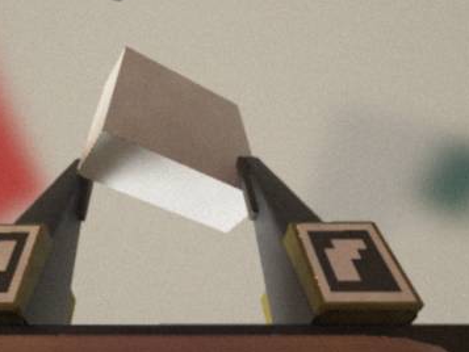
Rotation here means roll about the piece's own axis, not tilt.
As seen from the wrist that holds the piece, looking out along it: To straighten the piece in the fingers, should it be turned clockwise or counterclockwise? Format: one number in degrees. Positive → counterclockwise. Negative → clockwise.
31
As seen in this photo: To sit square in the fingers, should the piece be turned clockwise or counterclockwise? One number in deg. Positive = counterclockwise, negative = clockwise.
31
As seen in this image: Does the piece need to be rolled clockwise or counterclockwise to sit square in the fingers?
counterclockwise
